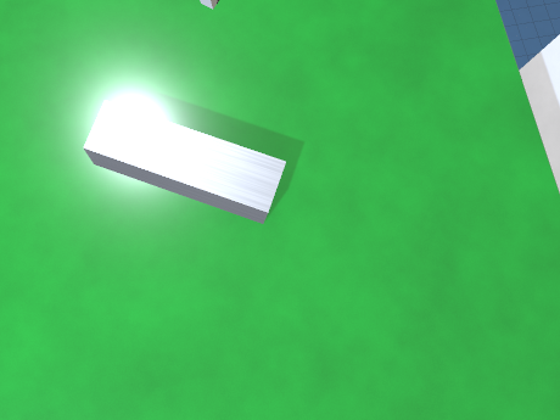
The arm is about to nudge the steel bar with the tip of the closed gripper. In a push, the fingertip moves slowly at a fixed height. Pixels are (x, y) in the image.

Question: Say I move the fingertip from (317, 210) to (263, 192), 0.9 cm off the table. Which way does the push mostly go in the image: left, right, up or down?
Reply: left

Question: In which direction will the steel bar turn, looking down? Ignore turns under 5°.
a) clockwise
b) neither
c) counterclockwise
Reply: b
